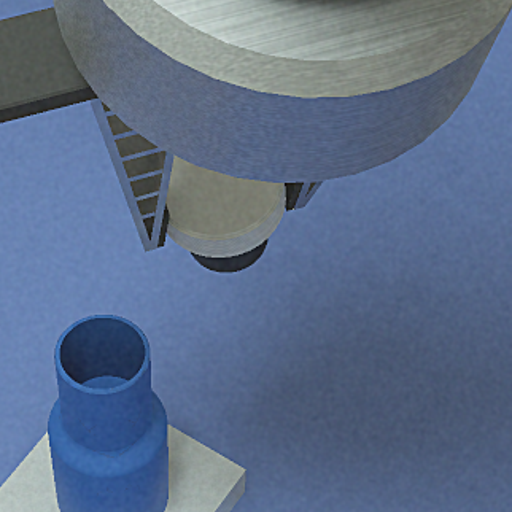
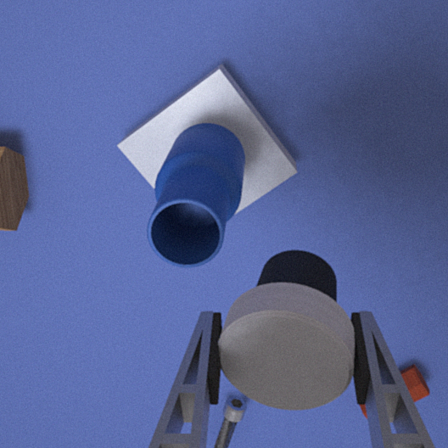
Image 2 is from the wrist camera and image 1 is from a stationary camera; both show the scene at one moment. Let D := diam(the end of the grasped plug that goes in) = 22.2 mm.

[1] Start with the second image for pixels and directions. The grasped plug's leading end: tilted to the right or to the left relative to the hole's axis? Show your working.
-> Leading end at (298, 280)
20 mm back along its center line: (289, 334)
If it were straight, that would be at (303, 325)
The difference has a component of 12.4 px to the left
At about 4.19 px/mm, that's 12.4 / 4.19 = 3.0 mm
Its back end leans asin(3.0 / 20) = 9° that way, so its leading end points to the right
Answer: right

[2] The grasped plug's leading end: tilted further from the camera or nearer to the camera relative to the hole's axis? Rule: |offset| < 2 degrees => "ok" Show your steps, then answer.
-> Leading end at (298, 280)
20 mm back along its center line: (289, 334)
If it were straight, that would be at (303, 325)
The difference has a component of 11.6 px further from the camera
At about 3.55 px/mm, that's 11.6 / 3.55 = 3.3 mm
Its back end leans asin(3.3 / 20) = 9° that way, so its leading end points nearer to the camera
Answer: nearer

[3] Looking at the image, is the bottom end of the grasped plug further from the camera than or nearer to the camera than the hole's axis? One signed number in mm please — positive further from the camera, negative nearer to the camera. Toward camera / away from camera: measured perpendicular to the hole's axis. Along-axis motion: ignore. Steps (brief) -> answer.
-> The second image: leading end at (298, 280), hole at (185, 234)
The first image: leading end at (227, 235), hole at (102, 352)
Let g be the gap along the axis, d the offset away from the second image's camera, and s the offset to the right in the second image
s ≈ 34.6 mm
In the second image it looks 3.7 mm out along the axis: 0.46 g + 0.87 d - 0.18 s = 3.7
In the first image it looks 26.9 mm out along the axis: 0.55 g - 0.82 d + 0.12 s = 26.9
Solving: g = 32.6 mm, d = -5.8 mm
Answer: -5.8
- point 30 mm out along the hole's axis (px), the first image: (97, 285)
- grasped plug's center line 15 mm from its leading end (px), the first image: (222, 208)
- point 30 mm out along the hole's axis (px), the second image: (170, 283)
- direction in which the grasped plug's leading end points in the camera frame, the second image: [0.16, -0.48, 0.86]
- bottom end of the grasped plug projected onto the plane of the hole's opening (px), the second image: (293, 228)
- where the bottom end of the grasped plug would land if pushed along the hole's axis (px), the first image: (224, 309)
